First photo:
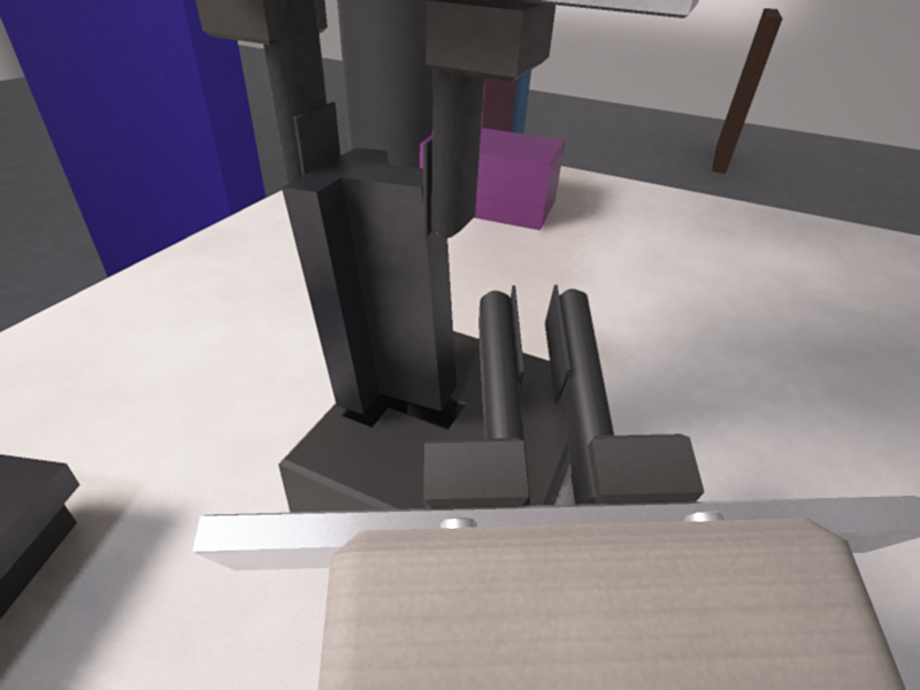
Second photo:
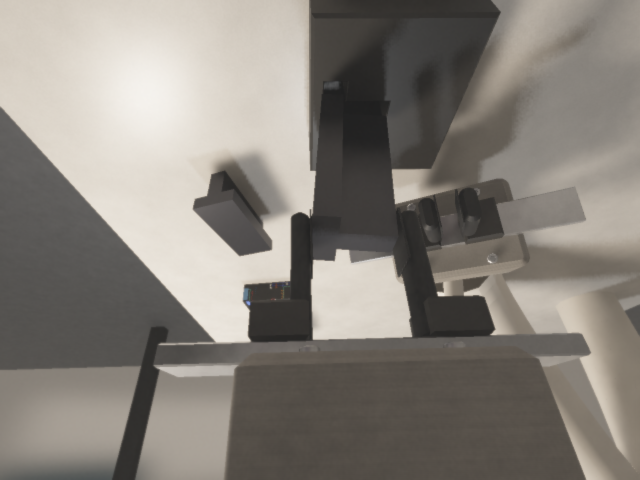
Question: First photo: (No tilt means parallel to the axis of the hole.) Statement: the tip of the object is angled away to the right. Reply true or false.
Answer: true
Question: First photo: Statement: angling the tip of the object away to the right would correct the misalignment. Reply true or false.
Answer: false
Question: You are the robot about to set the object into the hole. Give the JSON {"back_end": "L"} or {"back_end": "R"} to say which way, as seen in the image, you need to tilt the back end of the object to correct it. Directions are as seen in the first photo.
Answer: {"back_end": "R"}
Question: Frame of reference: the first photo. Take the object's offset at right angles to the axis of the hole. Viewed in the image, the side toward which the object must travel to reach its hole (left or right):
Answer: Right
